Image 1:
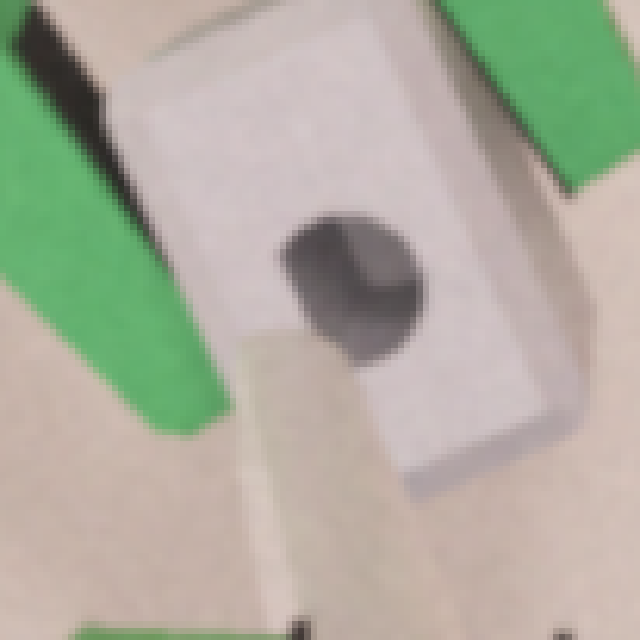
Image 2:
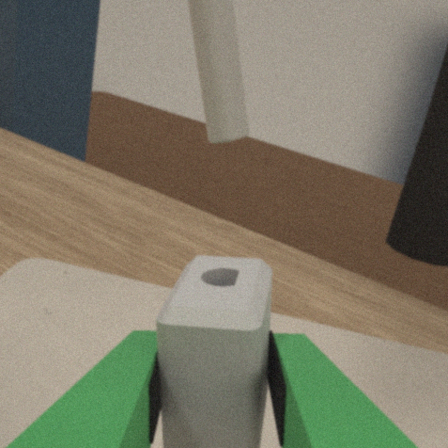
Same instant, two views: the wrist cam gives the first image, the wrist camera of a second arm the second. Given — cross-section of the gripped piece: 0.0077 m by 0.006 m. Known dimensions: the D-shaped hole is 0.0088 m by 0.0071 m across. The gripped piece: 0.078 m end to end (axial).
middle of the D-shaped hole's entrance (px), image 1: (346, 291)
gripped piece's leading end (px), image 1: (283, 405)
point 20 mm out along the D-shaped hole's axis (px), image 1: (312, 358)
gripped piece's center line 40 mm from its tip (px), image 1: (339, 604)
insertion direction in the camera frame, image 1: [0.04, -0.11, 0.99]
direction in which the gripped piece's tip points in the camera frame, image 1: [-0.11, -0.09, 0.99]
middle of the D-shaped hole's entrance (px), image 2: (223, 277)
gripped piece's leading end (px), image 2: (230, 139)
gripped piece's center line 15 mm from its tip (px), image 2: (217, 49)
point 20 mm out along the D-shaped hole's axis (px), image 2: (222, 175)
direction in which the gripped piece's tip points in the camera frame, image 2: [0.14, 0.94, 0.29]
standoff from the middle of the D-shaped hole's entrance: 26 mm
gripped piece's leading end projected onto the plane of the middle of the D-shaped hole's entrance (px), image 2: (230, 276)
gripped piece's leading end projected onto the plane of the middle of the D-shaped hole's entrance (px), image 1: (331, 310)
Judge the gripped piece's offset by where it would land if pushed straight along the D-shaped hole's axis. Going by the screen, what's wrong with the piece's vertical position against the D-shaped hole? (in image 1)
It's low
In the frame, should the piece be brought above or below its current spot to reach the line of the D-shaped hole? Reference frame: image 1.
Above
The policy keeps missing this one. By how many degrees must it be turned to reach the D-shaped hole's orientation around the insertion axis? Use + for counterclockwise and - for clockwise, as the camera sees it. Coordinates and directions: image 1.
24°
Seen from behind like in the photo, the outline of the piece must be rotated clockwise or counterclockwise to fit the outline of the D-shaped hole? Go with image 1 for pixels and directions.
counterclockwise
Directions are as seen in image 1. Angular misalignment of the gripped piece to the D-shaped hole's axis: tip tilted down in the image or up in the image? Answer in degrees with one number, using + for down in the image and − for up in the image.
1
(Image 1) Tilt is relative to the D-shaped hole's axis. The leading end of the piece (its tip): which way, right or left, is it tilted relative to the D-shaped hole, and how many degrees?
Left, 9°
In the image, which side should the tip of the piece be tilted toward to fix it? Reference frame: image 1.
Right
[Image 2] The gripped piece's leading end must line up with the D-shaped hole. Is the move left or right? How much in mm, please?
left, 1 mm
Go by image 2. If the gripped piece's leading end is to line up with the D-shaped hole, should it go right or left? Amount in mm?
left, 1 mm
